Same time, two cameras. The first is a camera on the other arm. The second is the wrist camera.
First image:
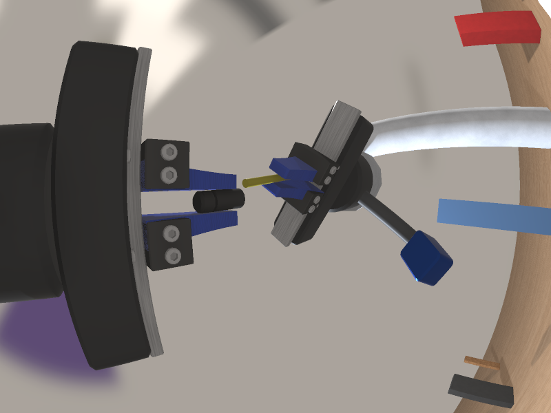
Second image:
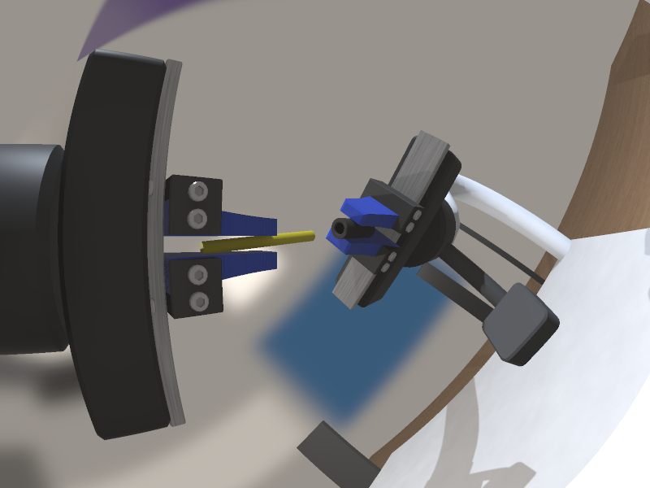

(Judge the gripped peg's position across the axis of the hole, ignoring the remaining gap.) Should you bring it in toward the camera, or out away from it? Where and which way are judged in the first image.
In toward the camera

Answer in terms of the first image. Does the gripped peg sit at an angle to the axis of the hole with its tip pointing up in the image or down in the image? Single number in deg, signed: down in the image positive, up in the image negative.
5

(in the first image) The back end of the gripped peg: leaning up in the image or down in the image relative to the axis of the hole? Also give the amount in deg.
Up, 5 degrees
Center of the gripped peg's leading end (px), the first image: (245, 183)
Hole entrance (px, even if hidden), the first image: (238, 198)
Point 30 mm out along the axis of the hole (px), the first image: (276, 194)
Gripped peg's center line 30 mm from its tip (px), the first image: (278, 177)
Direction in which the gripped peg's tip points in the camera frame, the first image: [-0.63, 0.19, -0.76]
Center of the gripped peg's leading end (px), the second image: (311, 235)
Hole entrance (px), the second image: (339, 228)
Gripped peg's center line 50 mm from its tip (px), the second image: (205, 247)
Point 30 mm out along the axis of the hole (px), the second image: (288, 228)
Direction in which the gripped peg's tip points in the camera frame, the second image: [0.75, -0.10, 0.65]
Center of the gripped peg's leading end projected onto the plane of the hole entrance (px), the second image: (326, 235)
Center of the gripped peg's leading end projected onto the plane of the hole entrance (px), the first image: (231, 184)
